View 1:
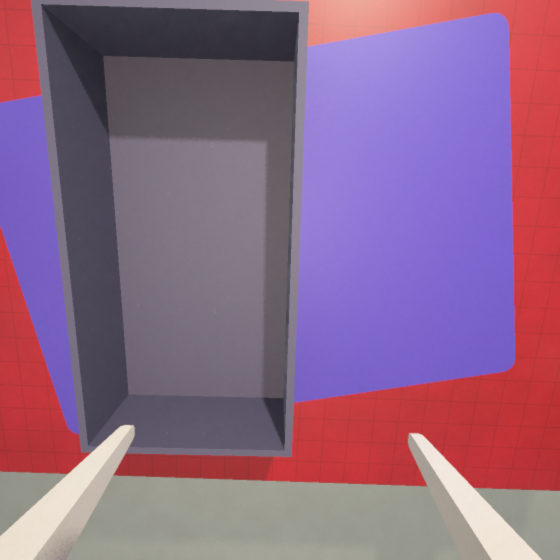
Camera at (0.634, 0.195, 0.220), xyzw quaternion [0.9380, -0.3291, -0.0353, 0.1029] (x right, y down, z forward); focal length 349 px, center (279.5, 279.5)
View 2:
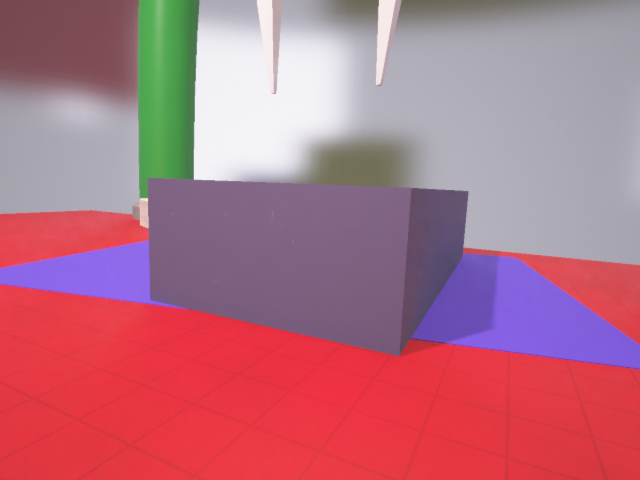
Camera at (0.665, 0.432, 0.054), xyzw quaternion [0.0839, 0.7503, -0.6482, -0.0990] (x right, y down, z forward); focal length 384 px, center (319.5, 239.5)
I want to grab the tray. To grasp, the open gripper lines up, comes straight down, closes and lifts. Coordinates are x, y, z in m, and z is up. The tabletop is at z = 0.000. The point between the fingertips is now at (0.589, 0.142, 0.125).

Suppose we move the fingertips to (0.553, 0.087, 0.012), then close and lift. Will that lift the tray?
No.

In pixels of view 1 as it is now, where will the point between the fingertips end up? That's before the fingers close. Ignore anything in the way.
(285, 409)

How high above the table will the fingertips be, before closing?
0.012 m

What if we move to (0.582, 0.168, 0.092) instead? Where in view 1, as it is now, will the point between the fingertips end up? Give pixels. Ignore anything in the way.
(219, 342)

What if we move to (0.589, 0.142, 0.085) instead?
(273, 371)
